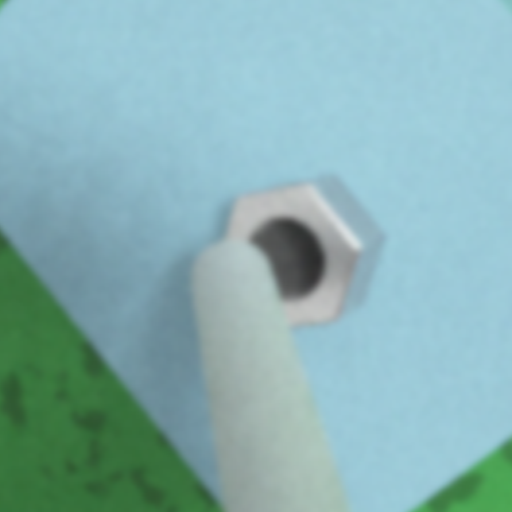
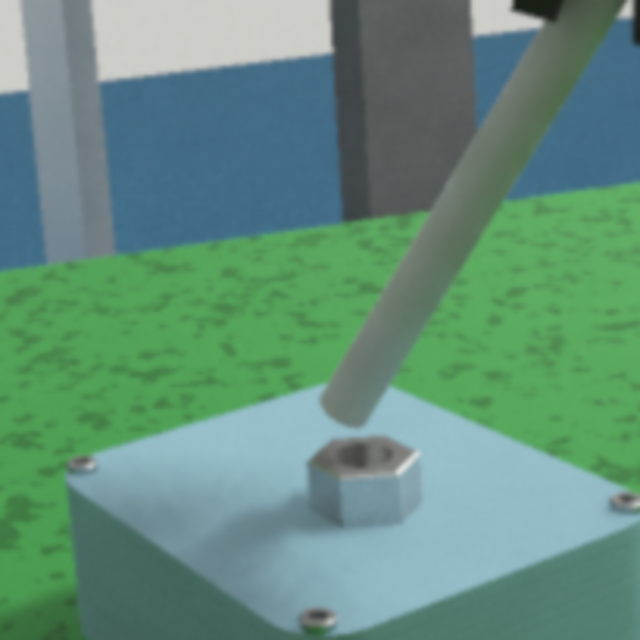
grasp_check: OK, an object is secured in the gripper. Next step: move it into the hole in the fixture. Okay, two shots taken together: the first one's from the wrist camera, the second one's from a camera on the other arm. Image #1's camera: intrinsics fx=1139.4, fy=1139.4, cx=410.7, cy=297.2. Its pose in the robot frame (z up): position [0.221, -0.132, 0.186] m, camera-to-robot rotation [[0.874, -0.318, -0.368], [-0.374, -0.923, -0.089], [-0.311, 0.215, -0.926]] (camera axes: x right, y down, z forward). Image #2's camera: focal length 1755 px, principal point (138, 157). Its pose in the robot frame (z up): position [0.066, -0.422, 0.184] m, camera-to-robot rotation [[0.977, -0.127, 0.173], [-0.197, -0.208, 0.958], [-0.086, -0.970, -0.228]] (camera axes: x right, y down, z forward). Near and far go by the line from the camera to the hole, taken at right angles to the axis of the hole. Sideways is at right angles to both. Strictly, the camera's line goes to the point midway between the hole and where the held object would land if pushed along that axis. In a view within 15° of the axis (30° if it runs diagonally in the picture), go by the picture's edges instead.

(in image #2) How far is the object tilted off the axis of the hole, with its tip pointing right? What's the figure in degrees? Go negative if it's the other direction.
-29.6
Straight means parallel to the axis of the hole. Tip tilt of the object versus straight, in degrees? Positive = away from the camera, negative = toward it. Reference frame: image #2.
+13.2°
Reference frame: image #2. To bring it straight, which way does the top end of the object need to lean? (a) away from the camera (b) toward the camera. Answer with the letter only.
a
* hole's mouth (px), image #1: (285, 259)
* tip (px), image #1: (231, 277)
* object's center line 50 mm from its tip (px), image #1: (281, 487)
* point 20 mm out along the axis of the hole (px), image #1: (211, 292)
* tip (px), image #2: (342, 410)
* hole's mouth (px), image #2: (363, 455)
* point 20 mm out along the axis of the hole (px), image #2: (356, 351)
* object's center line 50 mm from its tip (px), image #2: (476, 190)
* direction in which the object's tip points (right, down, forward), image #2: [-0.40, 0.80, 0.44]
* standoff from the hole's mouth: 9.1 mm
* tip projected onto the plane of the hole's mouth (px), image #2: (345, 456)
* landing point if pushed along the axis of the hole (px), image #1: (263, 263)
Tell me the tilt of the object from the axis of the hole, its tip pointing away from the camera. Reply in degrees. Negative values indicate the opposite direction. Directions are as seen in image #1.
25.6
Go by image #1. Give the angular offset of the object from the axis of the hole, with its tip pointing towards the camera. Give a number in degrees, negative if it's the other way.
-25.6
